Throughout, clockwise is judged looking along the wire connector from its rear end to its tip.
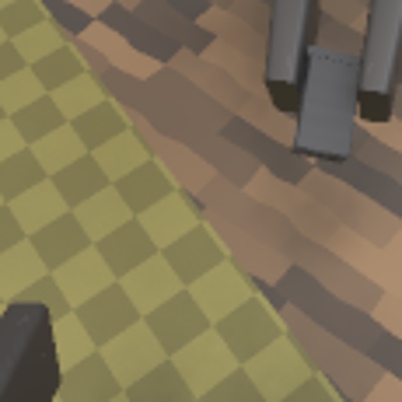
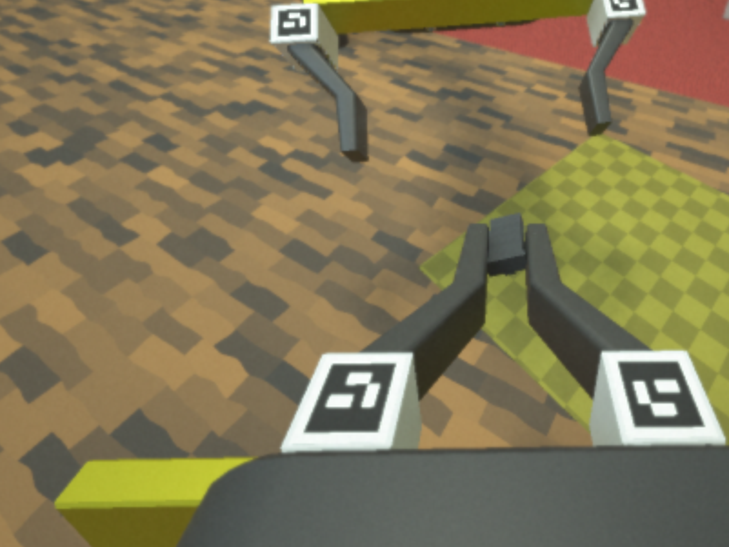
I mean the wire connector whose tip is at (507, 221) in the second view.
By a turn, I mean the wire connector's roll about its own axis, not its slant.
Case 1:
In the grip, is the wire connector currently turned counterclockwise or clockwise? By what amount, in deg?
16° counterclockwise

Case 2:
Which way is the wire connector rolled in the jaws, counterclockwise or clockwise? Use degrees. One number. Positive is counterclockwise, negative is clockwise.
16

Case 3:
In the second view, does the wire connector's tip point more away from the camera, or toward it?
Away
